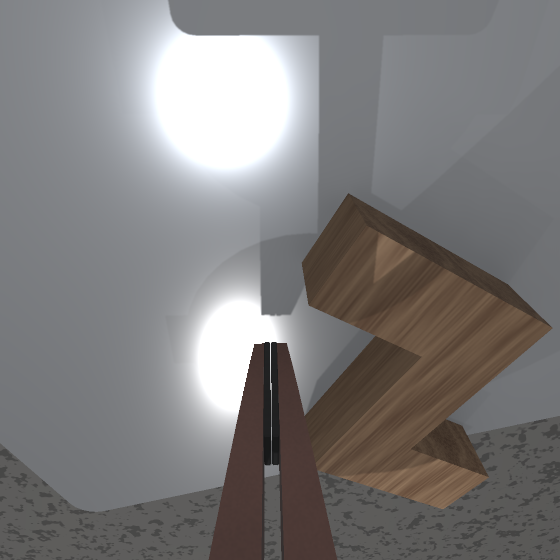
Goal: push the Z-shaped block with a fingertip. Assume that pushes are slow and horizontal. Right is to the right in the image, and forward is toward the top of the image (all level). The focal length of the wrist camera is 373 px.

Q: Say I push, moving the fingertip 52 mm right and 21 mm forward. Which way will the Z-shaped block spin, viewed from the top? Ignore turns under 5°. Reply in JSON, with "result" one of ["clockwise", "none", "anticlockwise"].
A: {"result": "clockwise"}
